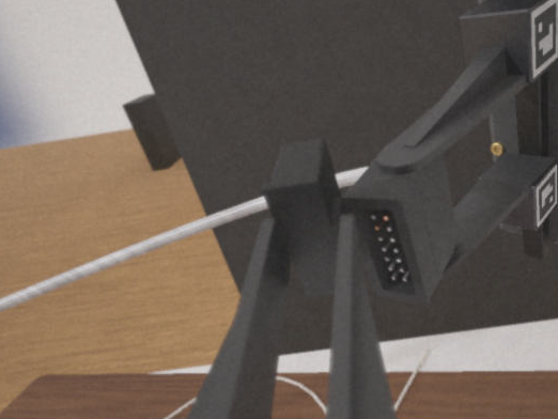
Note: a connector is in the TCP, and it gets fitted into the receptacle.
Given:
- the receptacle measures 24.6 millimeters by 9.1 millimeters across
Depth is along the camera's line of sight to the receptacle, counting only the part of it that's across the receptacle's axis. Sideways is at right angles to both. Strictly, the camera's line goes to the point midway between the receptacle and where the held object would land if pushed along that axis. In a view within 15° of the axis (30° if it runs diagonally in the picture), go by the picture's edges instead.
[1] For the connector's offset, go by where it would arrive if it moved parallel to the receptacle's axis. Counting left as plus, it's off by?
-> 19 mm
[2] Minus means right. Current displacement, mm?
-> 19 mm
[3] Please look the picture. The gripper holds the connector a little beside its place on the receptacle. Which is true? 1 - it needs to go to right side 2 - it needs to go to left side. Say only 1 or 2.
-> 1
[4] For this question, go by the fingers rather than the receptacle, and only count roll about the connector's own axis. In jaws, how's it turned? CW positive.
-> -6°
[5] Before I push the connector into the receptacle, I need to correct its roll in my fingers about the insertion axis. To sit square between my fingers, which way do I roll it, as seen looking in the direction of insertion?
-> Clockwise
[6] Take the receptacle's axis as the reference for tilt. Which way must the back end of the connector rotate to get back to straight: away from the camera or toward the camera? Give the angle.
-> Away from the camera, 16°
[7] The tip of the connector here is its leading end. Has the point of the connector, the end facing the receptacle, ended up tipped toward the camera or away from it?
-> Away from it
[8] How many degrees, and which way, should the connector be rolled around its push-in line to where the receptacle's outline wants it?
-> 6° counterclockwise.
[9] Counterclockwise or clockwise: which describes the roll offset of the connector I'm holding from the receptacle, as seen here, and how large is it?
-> Clockwise, 6°.
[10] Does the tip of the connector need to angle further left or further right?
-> Further right
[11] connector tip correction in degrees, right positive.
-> 21
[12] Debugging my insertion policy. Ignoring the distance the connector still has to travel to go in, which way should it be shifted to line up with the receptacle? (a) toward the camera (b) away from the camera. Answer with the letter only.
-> b
